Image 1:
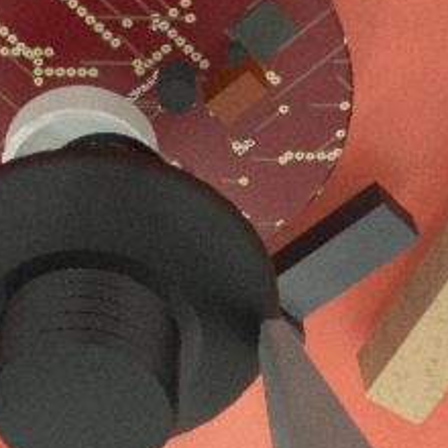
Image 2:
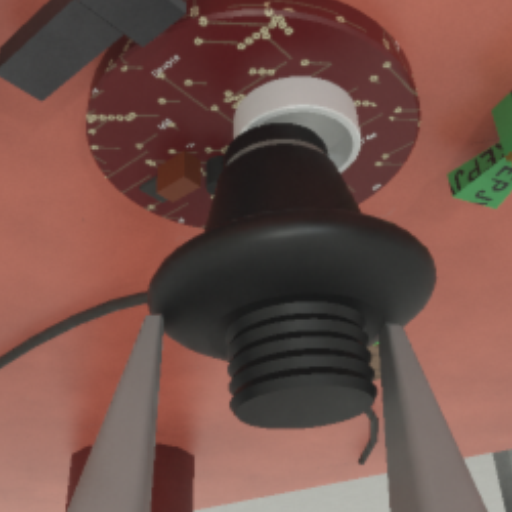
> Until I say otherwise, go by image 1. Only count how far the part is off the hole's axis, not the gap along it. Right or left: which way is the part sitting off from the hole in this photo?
right
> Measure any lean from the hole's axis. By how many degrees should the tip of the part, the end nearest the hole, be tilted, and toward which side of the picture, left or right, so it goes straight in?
3° to the left
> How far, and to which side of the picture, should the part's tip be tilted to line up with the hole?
3° to the left
